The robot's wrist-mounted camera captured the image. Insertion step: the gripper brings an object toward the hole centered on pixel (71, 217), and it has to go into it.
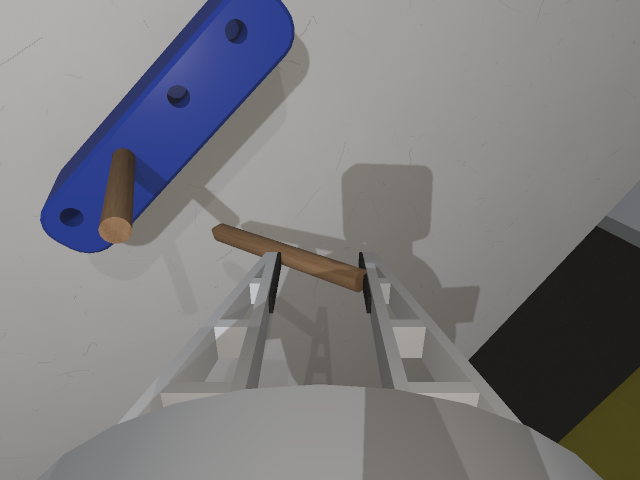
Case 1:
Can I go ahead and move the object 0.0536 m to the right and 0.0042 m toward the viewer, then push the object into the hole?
Not yet. That move goes the wrong way. Swing the object's tail end 30.0 degrees to the left and 12.6 degrees away from the viewer, pivoting on its leading end. Shift the object 0.0536 m to the left and 0.0042 m toward the viewer. Then guide it straight in.
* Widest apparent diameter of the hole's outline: 24 px
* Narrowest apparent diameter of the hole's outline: 19 px
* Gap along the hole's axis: 0.0030 m
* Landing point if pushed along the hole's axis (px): (212, 226)
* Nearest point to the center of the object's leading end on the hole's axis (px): (70, 220)
